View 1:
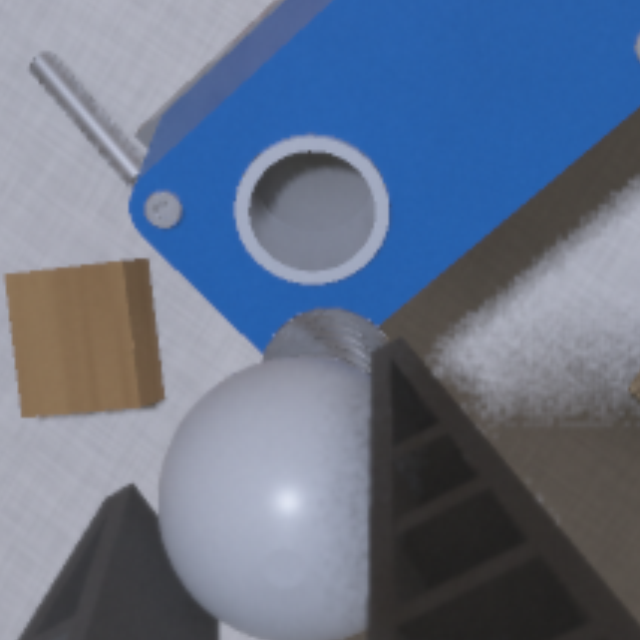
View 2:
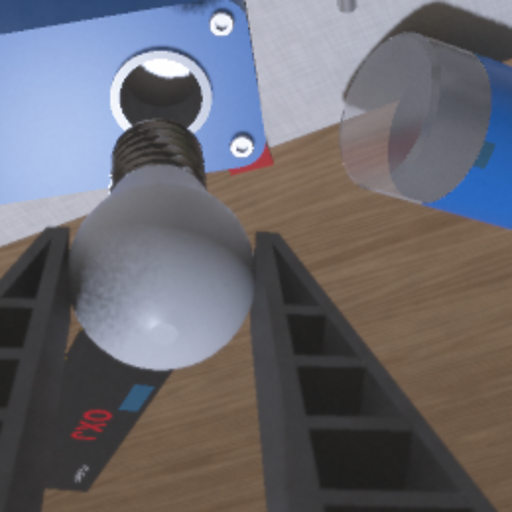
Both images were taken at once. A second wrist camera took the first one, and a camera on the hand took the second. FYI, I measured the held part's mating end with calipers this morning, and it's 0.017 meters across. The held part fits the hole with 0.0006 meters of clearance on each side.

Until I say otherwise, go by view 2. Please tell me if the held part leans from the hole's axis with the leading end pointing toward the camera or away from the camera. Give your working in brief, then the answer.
If it were straight, the held part would be seen about 26° from end-on
It's seen about 30° from end-on
Its back end leans 30 - 26 = 4° away from the camera, so its leading end points toward the camera
So: Toward

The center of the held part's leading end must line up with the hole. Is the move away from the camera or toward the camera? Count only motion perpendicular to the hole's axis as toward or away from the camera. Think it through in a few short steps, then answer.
View 2: leading end at (157, 157), hole at (160, 98)
View 1: leading end at (331, 369), hole at (312, 212)
Let g be the gap along the axis, d the offset away from view 2's camera, and s the offset to the right in view 2
s ≈ -0.2 mm
In view 2 it looks 10.6 mm out along the axis: 0.39 g + 0.92 d = 10.6
In view 1 it looks 18.8 mm out along the axis: 0.33 g - 0.78 d + 0.53 s = 18.8
Solving: g = 42.2 mm, d = -6.4 mm
So: Away
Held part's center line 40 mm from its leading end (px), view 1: (295, 520)
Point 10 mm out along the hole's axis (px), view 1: (310, 236)
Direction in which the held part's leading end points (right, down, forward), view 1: [0.10, -0.34, 0.93]
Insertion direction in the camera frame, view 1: [0.02, -0.39, 0.92]
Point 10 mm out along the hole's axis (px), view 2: (160, 117)
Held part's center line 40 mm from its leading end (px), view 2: (162, 292)
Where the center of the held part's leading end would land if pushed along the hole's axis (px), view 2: (161, 72)
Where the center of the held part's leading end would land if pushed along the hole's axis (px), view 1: (334, 247)
